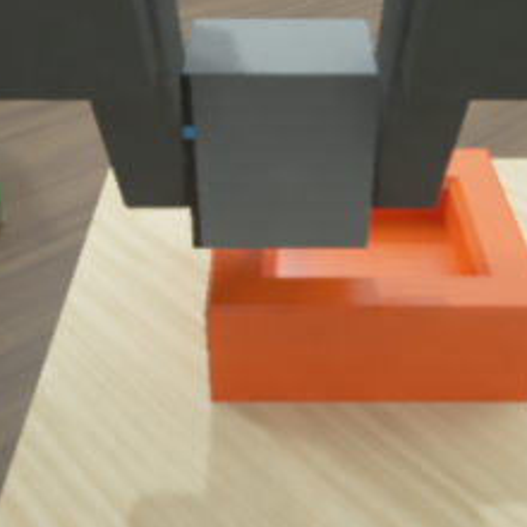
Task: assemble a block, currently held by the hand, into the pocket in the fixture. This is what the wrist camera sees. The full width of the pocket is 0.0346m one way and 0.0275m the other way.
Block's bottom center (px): (279, 213)
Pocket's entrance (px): (368, 222)
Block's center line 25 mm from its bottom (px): (279, 75)
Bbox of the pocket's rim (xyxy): [272, 180, 480, 270]
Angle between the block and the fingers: 24°
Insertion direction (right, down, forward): [0.00, 0.83, 0.56]
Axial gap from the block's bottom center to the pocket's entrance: 8.5 mm
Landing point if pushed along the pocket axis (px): (279, 253)
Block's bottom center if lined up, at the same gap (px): (371, 182)
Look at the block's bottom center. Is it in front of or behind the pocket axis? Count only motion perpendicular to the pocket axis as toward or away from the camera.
In front
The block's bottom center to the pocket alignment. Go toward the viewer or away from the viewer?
Away
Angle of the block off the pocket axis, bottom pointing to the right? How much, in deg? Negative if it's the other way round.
0
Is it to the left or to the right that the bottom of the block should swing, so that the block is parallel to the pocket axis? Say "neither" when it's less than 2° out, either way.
neither
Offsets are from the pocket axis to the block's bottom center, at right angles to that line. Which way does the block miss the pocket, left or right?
left
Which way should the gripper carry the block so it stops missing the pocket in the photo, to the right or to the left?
It should carry it to the right.
